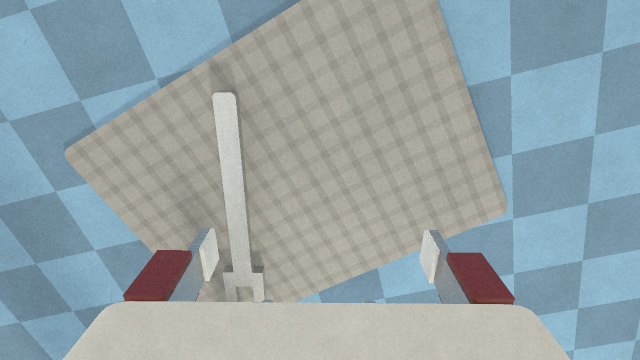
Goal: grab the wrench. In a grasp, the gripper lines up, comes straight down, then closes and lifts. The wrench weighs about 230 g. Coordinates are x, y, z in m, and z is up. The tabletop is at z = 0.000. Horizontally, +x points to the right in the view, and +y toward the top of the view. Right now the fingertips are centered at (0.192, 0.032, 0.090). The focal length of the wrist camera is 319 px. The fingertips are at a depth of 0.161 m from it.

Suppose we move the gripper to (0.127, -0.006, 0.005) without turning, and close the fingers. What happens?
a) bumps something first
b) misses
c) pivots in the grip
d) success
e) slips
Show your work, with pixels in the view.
Open fingertips: (173, 219) and (303, 221)
Their height above the table: 0.005 m
Way in: clear.
The fingers overlap it by 0.004 m from their tips.
Width at the pads: 0.015 m
Once gripped, the pads press on it head-on.
Weight: about 230 g
Center of mass: (238, 220), 0.001 m horizontally from the middle of where it's gripped
The pads can hold that.
Answer: d

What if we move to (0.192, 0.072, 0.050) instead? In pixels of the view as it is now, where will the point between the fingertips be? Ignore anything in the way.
(320, 144)

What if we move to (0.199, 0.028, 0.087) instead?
(332, 247)

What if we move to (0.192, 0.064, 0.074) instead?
(319, 174)

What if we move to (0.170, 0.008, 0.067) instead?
(283, 255)
